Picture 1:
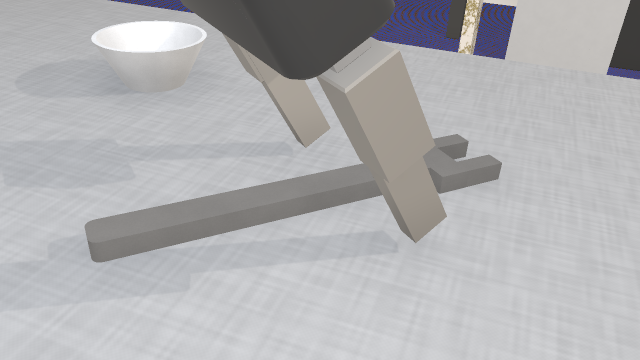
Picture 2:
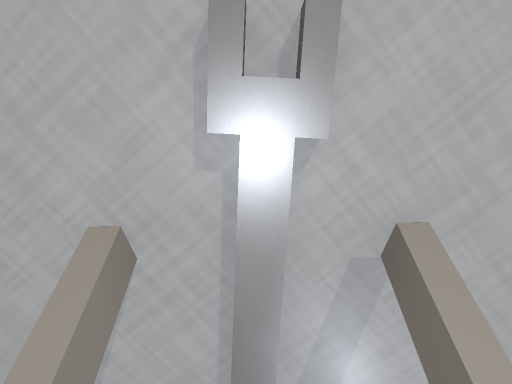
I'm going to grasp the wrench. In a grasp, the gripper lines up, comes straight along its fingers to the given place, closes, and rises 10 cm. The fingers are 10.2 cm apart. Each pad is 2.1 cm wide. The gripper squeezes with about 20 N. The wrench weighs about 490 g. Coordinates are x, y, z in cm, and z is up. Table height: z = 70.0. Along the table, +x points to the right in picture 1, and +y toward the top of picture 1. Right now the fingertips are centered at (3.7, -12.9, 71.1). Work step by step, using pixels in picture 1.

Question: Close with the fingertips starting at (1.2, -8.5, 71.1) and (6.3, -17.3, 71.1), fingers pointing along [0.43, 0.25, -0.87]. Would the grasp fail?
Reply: Open fingertips: (318, 138) and (416, 218)
Their height above the table: 1.1 cm
Way in: clear.
The fingers overlap it by 0.7 cm from their tips.
Width at the pads: 2.0 cm
Once gripped, the pads press on it about 5° from head-on.
Weight: about 490 g
Center of mass: (330, 188)
The pads can hold that.
Answer: No.
